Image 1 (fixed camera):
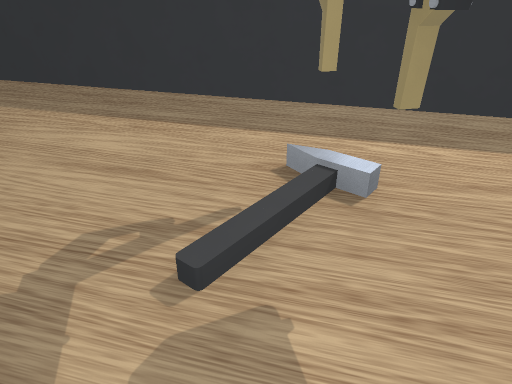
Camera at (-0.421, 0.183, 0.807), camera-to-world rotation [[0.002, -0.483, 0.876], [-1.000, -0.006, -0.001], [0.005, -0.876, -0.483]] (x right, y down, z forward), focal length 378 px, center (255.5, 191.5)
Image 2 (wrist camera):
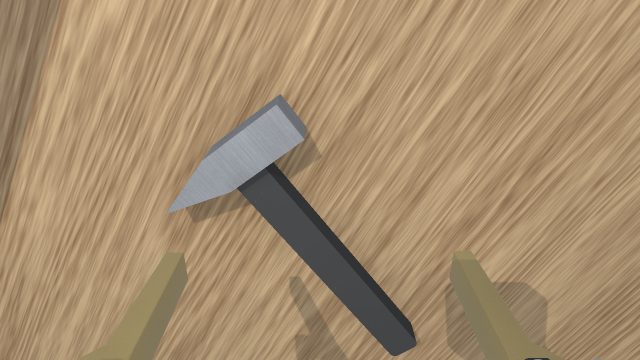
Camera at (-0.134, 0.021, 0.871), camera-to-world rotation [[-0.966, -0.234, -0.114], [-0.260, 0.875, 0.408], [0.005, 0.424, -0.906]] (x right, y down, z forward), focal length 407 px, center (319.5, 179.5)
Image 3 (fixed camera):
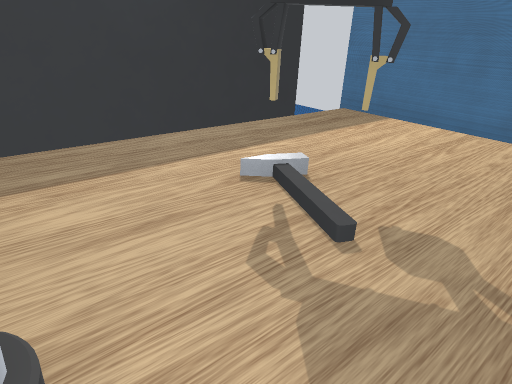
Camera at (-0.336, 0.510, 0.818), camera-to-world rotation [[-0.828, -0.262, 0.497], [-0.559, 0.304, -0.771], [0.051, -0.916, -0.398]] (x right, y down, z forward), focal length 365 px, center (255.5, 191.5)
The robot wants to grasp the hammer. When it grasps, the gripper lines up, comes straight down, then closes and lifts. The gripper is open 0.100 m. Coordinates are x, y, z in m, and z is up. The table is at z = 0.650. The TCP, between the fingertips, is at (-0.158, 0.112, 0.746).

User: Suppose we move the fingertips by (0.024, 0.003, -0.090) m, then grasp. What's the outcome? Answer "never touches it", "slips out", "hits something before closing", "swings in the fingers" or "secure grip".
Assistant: secure grip
